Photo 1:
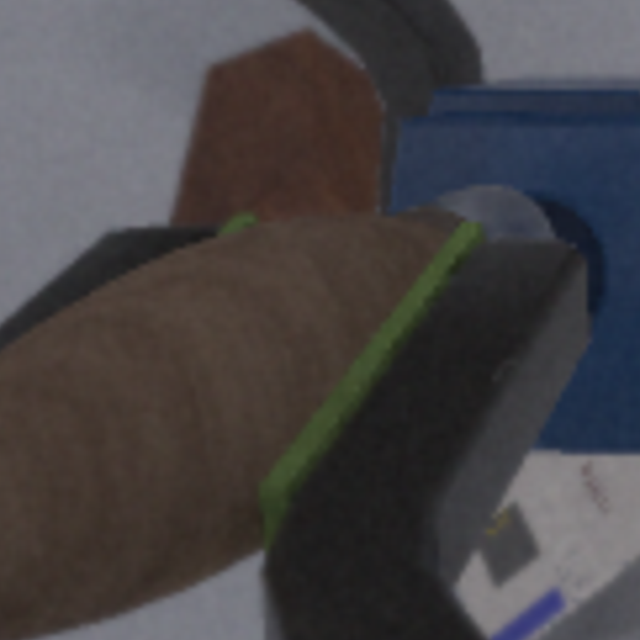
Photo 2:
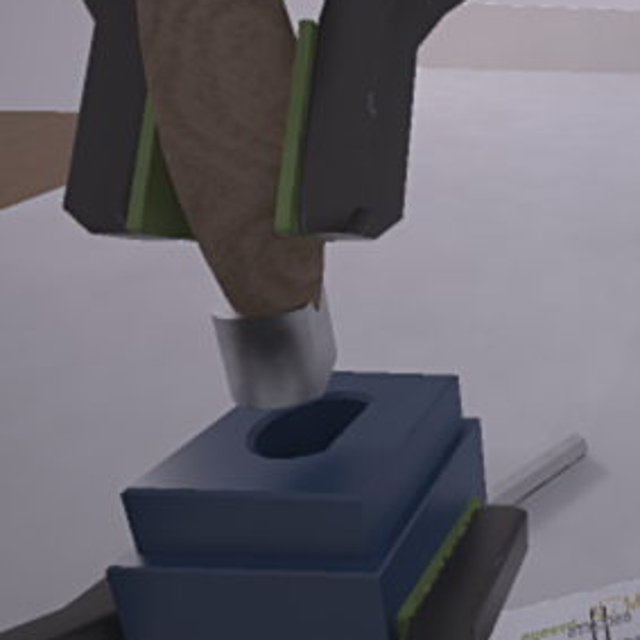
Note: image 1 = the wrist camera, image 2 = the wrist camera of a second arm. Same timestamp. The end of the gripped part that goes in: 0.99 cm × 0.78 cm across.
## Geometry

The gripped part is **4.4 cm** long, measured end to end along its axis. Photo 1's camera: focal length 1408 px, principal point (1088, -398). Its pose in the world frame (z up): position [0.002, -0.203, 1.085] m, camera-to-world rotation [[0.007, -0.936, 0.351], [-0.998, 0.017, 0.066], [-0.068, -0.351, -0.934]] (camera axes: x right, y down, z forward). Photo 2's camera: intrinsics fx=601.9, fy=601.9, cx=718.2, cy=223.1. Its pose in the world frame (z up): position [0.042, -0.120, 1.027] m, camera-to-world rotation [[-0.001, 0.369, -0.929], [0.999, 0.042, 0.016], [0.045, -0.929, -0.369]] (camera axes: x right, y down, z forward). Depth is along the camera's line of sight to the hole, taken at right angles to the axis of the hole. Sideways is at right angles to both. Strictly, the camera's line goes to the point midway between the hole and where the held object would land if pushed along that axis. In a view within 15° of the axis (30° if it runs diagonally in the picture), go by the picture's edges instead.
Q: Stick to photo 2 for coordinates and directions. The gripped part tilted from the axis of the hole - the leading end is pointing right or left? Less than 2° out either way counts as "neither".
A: neither

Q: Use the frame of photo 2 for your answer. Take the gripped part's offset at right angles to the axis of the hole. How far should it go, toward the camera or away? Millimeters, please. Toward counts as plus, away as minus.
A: -1.8 mm

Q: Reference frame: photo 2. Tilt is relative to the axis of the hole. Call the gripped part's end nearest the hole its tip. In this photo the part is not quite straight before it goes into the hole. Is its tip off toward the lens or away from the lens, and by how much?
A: Toward the lens, 3°

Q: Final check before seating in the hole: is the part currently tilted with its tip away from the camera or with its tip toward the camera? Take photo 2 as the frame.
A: It is tilted with its tip 3° toward the camera.

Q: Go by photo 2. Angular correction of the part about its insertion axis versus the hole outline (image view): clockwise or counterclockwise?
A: clockwise

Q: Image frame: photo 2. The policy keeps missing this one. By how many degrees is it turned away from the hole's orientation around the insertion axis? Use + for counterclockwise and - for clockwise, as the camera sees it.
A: 23°
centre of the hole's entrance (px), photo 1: (525, 282)
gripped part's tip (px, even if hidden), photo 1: (483, 266)
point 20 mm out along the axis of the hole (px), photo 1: (358, 358)
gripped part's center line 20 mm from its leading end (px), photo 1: (309, 352)
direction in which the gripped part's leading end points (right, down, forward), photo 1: [0.02, 0.24, 0.97]
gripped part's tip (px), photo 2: (297, 383)
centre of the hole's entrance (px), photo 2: (316, 422)
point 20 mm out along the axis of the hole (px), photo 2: (283, 235)
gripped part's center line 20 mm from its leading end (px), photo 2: (253, 178)
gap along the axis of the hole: 5.7 mm
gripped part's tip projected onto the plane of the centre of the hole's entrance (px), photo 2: (306, 434)
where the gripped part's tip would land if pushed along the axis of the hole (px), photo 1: (523, 250)

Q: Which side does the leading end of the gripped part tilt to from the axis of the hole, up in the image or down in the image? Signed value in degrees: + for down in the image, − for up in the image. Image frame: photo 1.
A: -2
